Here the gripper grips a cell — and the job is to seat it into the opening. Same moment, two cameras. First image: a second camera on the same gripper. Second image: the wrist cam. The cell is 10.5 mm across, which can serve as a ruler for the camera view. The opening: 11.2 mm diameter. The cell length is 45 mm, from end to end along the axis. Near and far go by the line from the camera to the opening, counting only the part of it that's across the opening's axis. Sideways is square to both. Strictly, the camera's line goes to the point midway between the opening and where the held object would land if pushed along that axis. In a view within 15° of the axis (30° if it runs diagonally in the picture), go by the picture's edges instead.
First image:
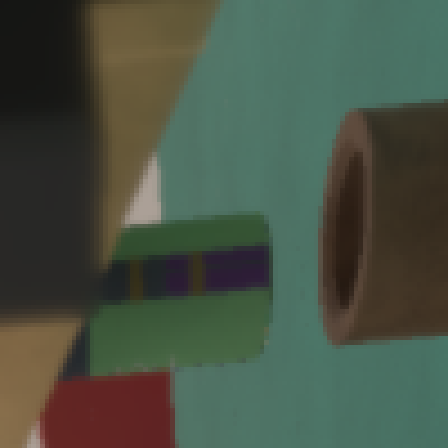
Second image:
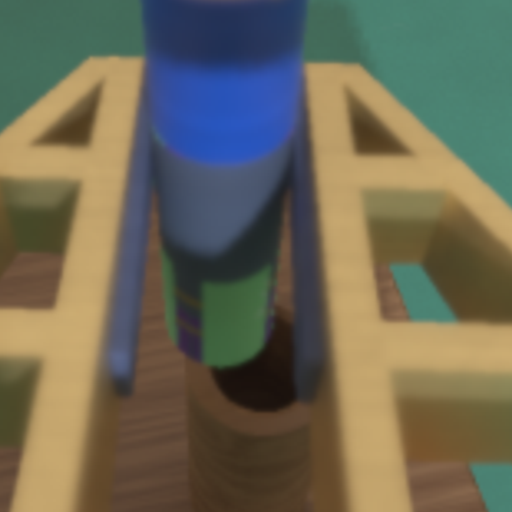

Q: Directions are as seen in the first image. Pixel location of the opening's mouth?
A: (342, 233)
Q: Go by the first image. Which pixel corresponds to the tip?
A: (260, 287)
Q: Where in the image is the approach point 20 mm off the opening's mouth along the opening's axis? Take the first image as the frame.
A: (107, 257)
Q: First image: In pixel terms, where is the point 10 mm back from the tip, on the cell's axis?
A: (141, 300)
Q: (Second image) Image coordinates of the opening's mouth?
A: (262, 357)
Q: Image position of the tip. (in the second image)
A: (219, 318)
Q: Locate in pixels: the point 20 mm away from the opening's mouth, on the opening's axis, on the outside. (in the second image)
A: (274, 250)
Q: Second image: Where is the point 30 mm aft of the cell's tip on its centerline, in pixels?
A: (222, 107)
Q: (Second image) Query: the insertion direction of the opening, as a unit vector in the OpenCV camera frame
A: [0.00, 0.68, 0.73]
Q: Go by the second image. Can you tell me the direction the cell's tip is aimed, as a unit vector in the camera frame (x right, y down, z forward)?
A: [0.00, 0.68, 0.73]
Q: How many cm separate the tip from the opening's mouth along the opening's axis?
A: 0.75 cm
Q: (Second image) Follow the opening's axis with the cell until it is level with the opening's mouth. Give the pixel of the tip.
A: (218, 353)
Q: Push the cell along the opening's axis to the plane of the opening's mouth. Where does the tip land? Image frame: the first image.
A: (350, 279)
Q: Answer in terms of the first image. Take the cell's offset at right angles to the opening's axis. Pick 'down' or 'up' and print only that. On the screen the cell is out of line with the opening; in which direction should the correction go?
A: up
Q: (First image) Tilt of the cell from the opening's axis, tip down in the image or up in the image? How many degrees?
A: 0°
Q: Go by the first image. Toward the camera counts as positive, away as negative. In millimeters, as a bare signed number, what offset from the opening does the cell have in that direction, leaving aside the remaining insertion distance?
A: 3.3
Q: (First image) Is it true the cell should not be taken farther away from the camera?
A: No
